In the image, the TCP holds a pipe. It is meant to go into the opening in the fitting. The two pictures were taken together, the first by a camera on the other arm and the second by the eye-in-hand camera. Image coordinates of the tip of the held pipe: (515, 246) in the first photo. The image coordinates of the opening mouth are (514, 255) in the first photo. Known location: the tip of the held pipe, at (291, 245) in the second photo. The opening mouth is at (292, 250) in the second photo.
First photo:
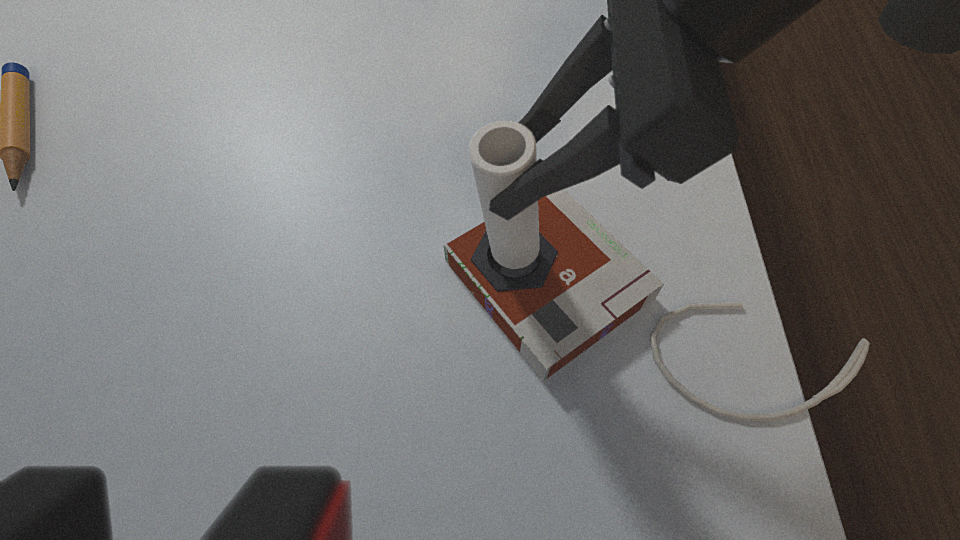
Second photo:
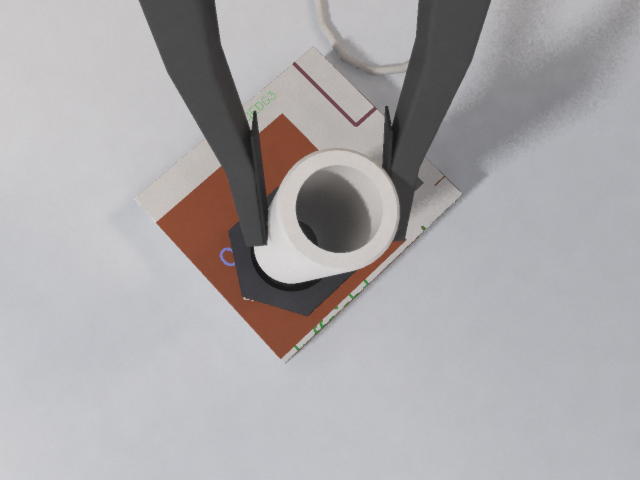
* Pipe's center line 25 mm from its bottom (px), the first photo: (512, 226)
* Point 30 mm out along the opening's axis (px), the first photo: (517, 225)
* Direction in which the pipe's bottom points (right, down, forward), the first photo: [0.12, 0.42, 0.90]
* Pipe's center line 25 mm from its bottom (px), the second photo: (300, 239)
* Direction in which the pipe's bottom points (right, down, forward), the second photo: [-0.16, 0.10, 0.98]
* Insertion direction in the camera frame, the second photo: [-0.02, 0.20, 0.98]
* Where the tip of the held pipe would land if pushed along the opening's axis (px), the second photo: (292, 250)
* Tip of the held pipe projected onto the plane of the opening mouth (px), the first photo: (514, 255)
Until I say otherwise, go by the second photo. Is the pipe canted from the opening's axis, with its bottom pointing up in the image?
Yes
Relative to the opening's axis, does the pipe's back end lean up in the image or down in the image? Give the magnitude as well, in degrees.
6° down
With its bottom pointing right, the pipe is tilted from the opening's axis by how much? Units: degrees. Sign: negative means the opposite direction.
-8
